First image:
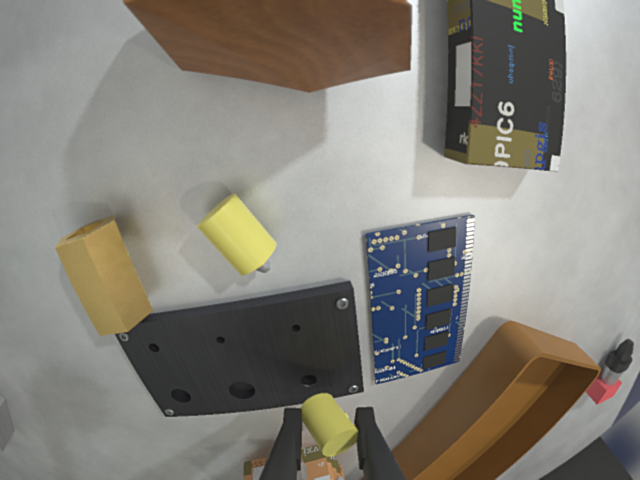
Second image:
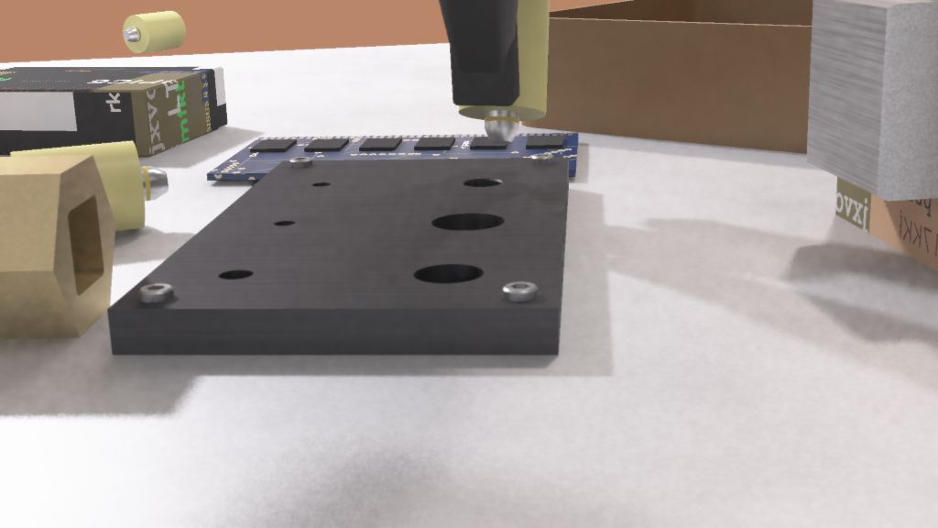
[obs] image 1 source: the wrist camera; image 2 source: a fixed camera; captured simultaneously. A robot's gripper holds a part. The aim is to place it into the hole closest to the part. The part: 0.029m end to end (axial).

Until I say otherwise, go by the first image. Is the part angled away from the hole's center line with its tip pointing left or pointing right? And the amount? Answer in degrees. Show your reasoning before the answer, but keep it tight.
Tip at x=310, y=398
20 mm back along its center line: x=331, y=428
If it were straight, that would be at x=315, y=432
The difference has a component of 15.9 px right
At about 2.35 px/mm, that's 15.9 / 2.35 = 6.8 mm
Its back end leans asin(6.8 / 20) = 20° that way, so its tip points left
=> left, 20°
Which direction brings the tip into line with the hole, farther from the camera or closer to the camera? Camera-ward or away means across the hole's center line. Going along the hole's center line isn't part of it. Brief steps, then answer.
The first image: tip at x=310, y=398, hole at x=308, y=380
The second image: tip at x=501, y=142, hole at x=482, y=182
Let g be the gap along the axis, d the offset away from the first image's camera, and s the offset to the right in the first image
s ≈ -0.3 mm
In the first image it looks 8.8 mm out along the axis: 0.73 g + 0.68 d = 8.8
In the second image it looks 4.0 mm across the axis (right is positive): 0.99 d + 0.16 s = 4.0
Solving: g = 8.2 mm, d = 4.1 mm
=> closer
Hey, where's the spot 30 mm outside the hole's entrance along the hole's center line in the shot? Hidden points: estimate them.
x=316, y=430
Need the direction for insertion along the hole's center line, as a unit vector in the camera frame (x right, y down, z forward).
[-0.12, -0.37, 0.92]
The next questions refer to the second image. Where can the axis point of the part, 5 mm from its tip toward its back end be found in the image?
x=501, y=117
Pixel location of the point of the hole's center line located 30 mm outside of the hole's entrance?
x=478, y=32
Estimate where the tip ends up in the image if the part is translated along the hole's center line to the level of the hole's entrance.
x=502, y=183
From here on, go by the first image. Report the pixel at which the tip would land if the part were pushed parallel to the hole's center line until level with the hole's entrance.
x=309, y=386
